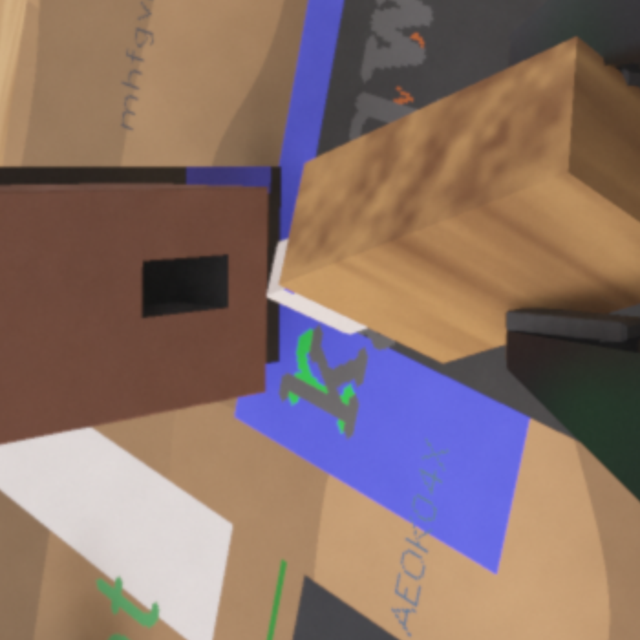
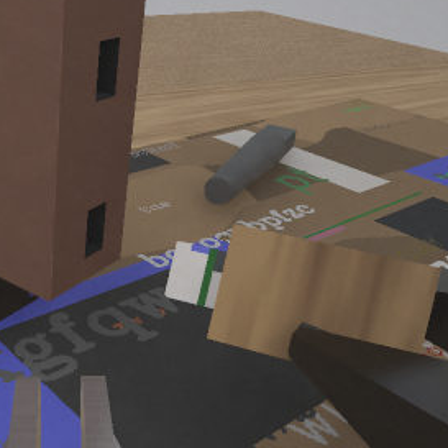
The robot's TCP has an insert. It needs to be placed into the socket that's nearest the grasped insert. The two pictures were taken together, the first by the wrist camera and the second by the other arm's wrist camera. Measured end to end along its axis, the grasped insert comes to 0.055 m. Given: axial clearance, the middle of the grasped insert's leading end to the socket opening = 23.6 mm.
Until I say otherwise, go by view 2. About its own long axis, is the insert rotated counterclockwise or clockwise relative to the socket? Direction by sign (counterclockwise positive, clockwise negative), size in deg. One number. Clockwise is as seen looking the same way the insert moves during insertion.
-28
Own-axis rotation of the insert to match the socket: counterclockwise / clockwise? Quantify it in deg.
28 degrees counterclockwise
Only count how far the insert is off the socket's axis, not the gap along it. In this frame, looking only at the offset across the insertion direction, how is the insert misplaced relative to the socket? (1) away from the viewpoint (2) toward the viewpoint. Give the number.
1
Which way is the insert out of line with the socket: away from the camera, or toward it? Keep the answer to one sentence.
It is out of line away from the camera.
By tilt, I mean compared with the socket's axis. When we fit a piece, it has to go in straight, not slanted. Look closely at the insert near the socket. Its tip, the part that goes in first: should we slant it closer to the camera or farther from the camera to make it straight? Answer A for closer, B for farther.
B
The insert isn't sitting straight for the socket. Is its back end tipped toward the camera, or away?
Away
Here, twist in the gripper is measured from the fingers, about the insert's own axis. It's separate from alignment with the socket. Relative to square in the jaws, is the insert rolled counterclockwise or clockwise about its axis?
Clockwise
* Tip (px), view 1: (311, 290)
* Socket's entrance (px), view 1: (186, 285)
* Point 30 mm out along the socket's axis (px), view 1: (331, 300)
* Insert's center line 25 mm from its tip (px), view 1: (447, 238)
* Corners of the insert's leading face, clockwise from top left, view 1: (277, 246), (353, 284), (345, 332), (266, 296)
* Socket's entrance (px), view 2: (95, 230)
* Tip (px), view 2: (172, 268)
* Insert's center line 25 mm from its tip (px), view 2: (276, 293)
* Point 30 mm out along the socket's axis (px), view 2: (195, 270)
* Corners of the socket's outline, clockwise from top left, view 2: (87, 210), (106, 201), (102, 248), (84, 258)
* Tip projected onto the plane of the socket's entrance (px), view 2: (96, 237)
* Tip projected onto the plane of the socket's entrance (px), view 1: (201, 278)
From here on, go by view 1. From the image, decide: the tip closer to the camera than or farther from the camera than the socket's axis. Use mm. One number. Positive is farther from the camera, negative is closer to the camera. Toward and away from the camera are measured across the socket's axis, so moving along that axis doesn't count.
2.2
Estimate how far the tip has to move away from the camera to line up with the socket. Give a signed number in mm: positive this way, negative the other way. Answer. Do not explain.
-2.2
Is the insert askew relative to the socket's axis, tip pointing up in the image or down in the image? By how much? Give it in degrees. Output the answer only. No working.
18 degrees down
